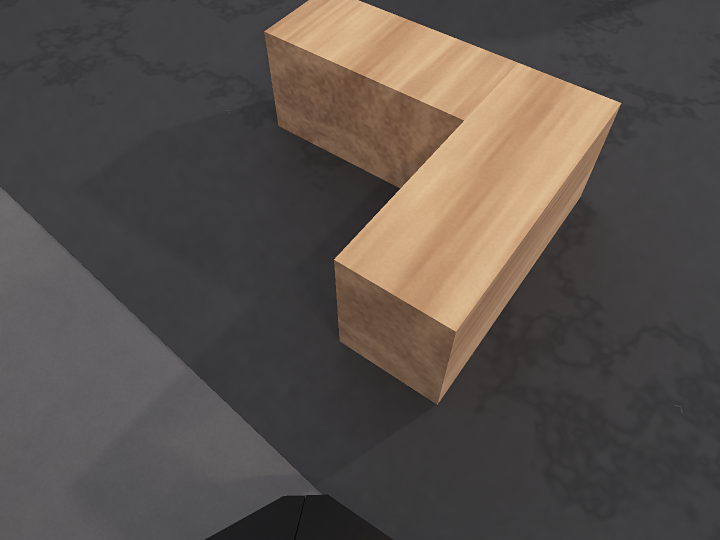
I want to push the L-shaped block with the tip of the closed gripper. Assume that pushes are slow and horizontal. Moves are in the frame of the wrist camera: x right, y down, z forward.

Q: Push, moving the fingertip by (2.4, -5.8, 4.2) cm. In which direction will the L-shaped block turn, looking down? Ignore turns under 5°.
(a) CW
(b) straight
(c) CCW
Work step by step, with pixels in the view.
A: The push goes from (307, 531) to (415, 236).
In the view, it goes mostly up.
The center of mass is at (434, 161). Projected to the push's height, it's at (431, 178).
The push's line passes through the center of mass.
Pushing up, through the center of mass, slides it with almost no turn.
Answer: b

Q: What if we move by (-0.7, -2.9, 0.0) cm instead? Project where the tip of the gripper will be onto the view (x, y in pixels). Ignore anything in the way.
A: (268, 380)
